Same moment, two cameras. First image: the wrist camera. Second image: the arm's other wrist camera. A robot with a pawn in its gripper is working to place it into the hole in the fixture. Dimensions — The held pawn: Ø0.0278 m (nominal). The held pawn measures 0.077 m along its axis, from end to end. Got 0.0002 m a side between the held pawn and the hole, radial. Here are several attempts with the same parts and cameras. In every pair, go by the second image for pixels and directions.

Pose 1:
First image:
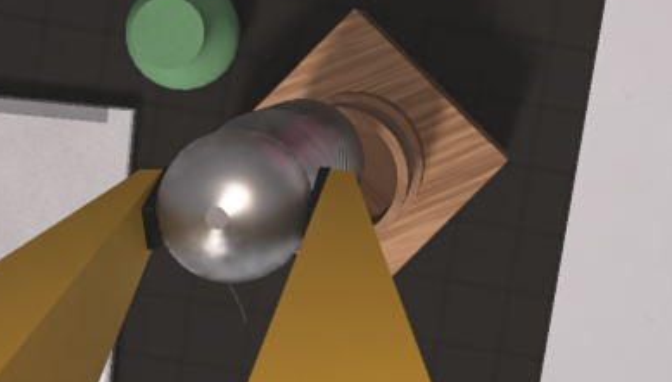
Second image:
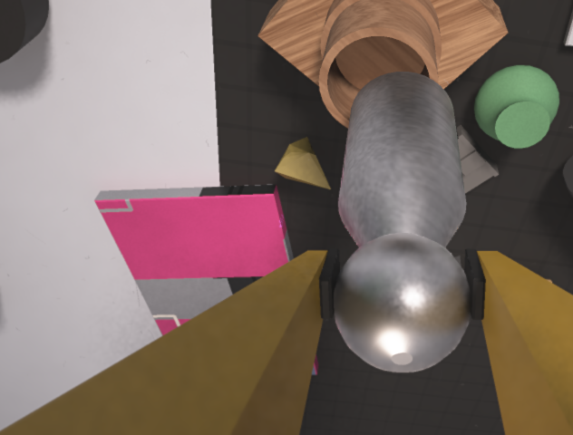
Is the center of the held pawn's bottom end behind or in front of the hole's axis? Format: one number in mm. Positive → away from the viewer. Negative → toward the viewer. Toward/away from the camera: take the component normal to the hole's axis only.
4.8
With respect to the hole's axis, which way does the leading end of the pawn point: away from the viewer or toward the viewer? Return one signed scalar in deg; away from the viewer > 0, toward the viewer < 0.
0
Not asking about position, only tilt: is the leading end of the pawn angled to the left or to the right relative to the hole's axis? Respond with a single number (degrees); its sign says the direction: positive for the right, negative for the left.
0
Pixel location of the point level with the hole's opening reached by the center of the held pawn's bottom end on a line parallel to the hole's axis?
(402, 102)
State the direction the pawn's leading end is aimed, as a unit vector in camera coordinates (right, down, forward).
[0.03, -0.65, 0.76]

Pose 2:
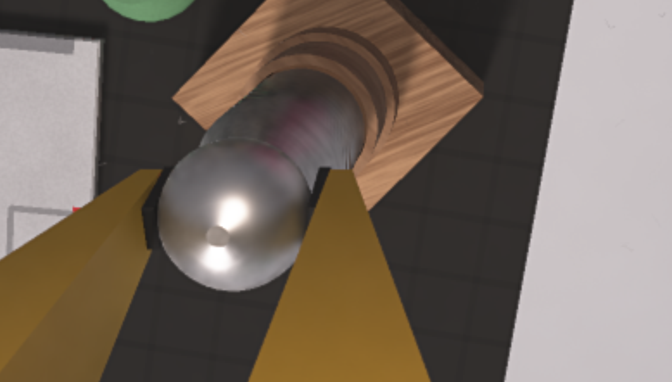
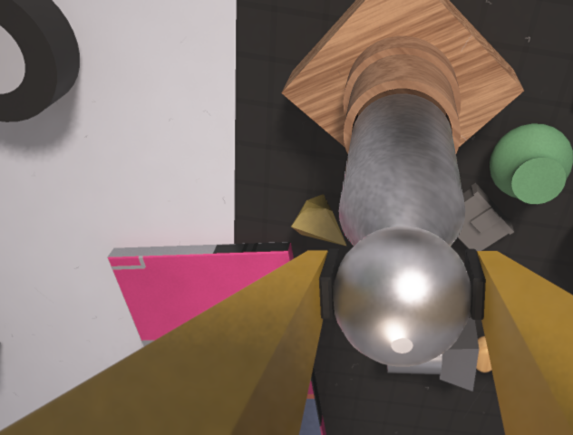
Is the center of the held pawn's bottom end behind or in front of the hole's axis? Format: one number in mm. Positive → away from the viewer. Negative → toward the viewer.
-0.1
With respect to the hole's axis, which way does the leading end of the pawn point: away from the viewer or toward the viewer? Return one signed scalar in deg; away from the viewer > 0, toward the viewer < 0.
0
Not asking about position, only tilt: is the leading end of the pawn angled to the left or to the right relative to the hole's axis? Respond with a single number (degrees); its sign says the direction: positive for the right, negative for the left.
0
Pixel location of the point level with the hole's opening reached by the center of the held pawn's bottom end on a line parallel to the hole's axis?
(401, 136)
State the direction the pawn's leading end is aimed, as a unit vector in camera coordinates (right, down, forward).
[0.03, -0.54, 0.84]

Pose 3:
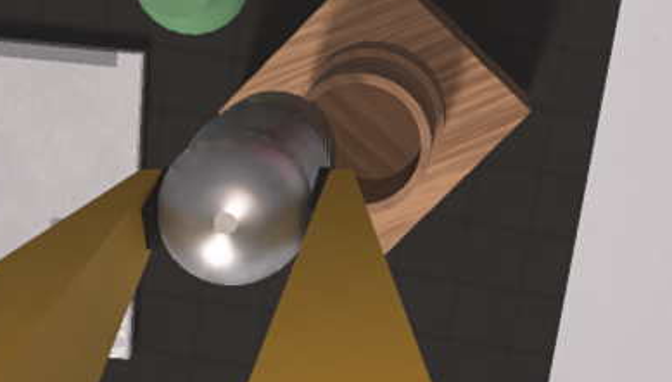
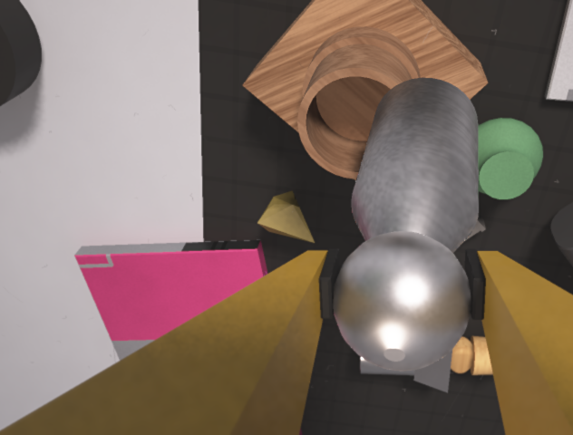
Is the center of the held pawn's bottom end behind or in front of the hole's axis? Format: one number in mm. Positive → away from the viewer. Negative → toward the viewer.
-2.1
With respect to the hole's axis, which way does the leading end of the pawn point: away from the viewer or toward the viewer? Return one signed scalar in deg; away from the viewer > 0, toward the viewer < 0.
-7
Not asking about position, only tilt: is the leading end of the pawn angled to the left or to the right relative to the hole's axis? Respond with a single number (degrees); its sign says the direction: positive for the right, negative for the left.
5
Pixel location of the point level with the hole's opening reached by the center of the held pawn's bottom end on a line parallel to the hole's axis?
(425, 122)
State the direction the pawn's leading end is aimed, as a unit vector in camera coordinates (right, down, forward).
[0.12, -0.62, 0.78]

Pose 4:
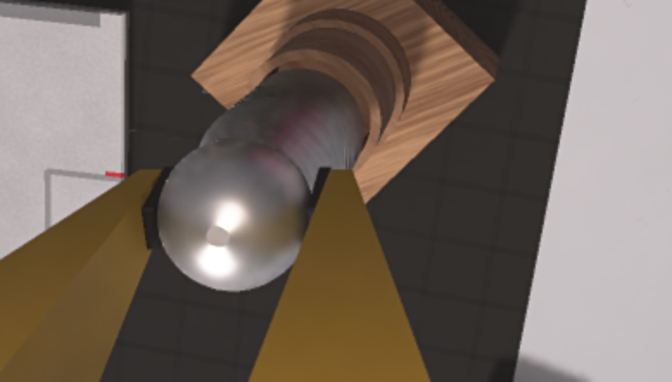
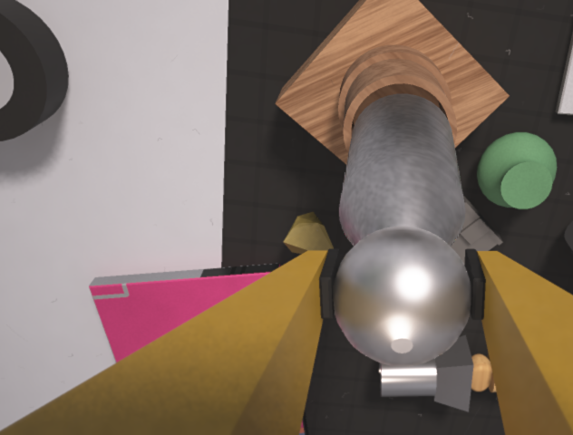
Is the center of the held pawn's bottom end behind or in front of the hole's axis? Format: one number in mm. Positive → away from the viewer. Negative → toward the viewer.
-0.1
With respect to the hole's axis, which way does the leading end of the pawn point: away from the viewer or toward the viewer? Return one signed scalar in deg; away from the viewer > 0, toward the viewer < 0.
-5
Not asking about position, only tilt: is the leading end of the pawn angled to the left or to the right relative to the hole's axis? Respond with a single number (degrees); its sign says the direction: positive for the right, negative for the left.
5
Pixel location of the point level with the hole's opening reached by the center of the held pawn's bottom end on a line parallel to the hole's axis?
(400, 132)
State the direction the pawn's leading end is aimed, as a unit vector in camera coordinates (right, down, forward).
[0.03, -0.54, 0.84]

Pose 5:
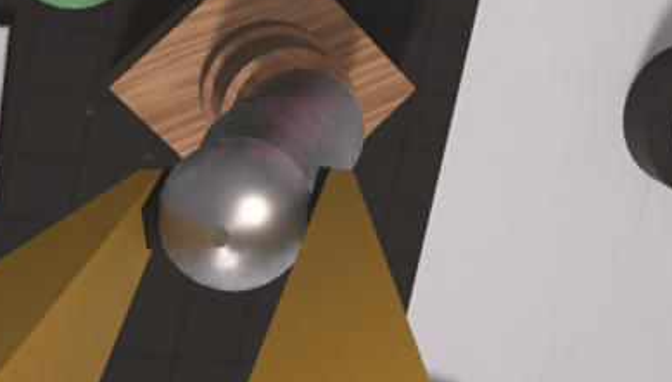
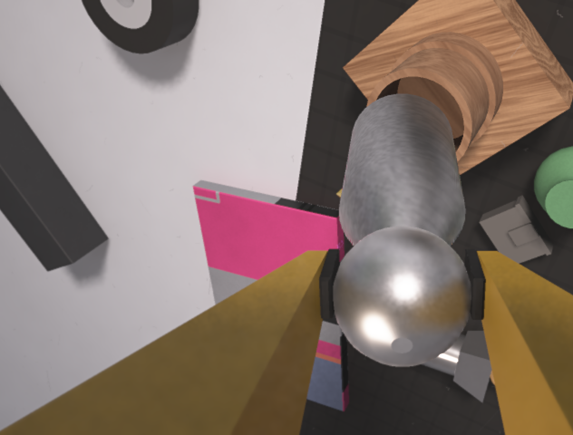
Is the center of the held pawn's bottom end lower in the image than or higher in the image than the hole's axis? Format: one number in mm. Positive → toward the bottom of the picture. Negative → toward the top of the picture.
0.0
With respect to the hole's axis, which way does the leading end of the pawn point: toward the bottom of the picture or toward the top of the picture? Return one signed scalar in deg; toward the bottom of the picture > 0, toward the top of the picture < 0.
-1
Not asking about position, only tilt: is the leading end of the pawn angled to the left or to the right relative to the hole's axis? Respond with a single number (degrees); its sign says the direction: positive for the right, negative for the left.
-20
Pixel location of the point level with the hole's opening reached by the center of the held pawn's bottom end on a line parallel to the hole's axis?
(417, 123)
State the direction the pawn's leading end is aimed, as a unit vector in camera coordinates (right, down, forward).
[0.03, -0.54, 0.84]
